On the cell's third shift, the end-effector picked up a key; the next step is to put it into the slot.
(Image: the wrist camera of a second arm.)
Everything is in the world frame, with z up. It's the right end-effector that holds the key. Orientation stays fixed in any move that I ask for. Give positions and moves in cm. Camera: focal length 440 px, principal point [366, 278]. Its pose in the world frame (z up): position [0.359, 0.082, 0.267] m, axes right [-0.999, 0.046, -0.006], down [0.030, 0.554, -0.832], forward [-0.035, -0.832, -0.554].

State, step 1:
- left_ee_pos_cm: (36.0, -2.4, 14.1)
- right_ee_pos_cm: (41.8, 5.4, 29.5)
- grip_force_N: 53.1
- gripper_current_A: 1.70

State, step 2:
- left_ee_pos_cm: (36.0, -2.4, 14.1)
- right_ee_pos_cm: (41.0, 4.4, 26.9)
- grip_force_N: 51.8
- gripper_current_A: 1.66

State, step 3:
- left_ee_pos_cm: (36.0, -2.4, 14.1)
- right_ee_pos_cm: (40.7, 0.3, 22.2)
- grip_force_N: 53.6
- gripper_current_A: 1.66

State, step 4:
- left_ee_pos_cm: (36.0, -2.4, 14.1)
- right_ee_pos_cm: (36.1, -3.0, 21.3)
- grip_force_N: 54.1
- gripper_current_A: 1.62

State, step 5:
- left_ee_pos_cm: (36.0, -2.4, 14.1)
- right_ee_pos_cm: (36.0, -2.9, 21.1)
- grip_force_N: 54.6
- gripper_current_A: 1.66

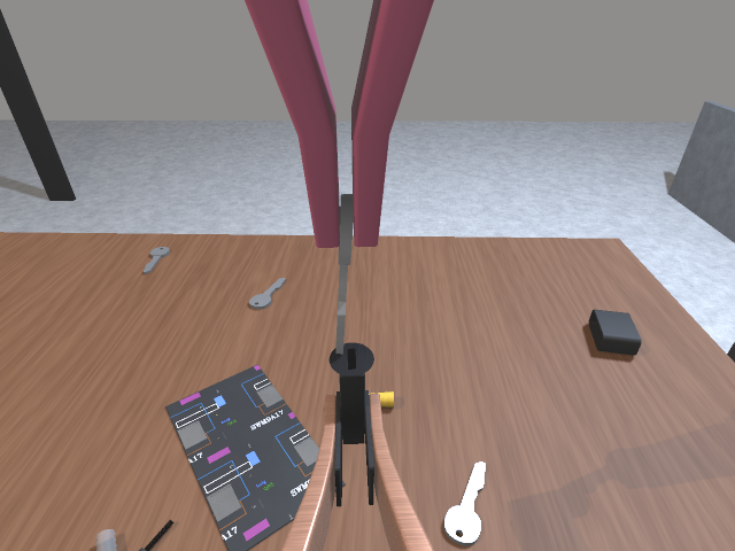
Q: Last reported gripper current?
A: 1.66 A

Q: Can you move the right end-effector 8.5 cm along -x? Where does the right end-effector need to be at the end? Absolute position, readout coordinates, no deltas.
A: (27.5, -2.9, 21.1)

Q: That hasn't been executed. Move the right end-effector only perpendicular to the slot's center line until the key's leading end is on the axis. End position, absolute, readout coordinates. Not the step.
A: (35.6, -2.6, 21.1)
